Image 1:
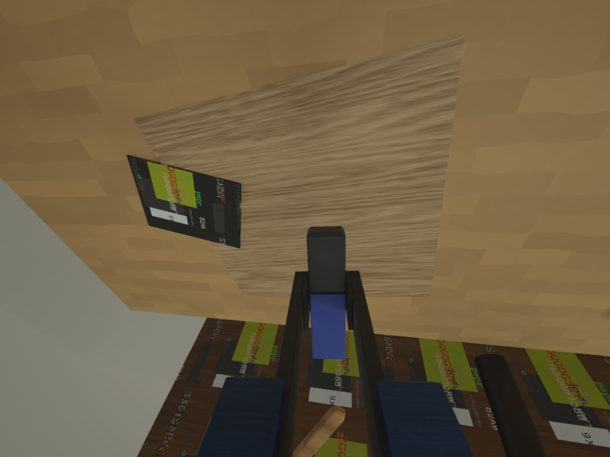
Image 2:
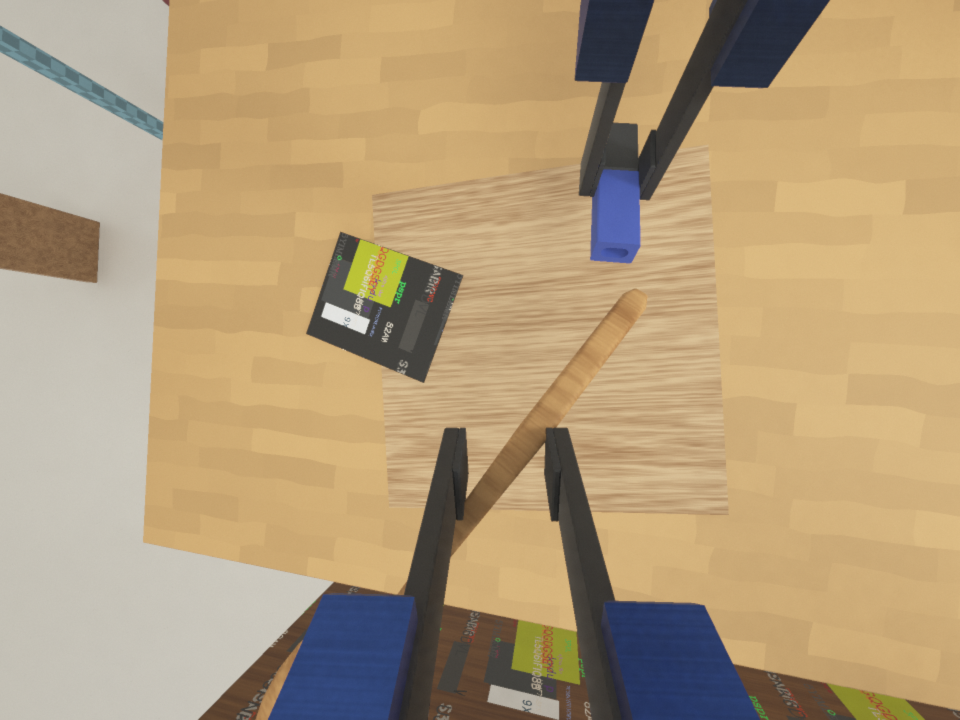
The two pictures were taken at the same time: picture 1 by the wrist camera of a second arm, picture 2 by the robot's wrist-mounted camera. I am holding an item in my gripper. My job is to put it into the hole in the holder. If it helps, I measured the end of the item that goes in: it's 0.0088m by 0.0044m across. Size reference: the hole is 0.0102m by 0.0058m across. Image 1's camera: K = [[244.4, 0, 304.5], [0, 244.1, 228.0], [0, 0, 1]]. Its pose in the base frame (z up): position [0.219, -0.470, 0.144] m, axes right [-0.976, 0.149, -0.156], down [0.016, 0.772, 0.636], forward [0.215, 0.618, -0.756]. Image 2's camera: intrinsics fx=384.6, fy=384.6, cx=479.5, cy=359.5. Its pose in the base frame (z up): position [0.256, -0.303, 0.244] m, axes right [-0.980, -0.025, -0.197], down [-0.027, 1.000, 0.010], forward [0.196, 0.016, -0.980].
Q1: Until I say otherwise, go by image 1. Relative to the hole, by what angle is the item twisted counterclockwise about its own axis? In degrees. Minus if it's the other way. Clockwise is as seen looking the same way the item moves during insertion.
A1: 1
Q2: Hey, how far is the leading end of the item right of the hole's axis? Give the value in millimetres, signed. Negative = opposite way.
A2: 5
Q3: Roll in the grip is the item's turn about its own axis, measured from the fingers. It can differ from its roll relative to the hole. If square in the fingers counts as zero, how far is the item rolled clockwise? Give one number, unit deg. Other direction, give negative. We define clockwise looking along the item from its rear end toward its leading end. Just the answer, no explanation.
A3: 1
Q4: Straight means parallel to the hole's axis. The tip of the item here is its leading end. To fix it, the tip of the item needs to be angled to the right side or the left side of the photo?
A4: It needs to be angled to the left side.
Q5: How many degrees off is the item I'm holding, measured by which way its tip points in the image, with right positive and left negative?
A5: 32°
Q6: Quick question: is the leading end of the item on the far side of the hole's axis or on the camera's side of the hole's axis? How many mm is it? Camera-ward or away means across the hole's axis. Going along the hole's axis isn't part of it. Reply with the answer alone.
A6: Camera's side, 12 mm
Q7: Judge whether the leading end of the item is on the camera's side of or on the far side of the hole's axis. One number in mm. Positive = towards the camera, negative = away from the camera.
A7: 12
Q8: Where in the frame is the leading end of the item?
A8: (340, 409)
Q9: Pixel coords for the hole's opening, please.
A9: (328, 349)
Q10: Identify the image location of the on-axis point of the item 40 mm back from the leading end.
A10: (301, 455)
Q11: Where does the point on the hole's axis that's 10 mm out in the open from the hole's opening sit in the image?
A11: (329, 365)
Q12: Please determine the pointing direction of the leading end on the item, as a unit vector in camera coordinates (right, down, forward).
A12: [0.49, -0.83, -0.28]
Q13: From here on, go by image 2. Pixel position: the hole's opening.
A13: (614, 252)
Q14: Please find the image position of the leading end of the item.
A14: (640, 293)
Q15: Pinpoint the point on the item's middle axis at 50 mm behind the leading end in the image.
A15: (552, 407)
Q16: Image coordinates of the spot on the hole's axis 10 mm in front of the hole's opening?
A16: (614, 274)
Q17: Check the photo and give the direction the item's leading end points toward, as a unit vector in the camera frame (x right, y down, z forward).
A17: [0.63, -0.73, 0.26]
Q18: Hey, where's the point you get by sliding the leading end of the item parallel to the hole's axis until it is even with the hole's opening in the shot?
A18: (638, 233)
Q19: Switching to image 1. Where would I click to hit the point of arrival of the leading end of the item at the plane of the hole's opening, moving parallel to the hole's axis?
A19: (340, 369)
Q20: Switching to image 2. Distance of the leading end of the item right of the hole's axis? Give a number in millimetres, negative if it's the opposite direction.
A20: 8
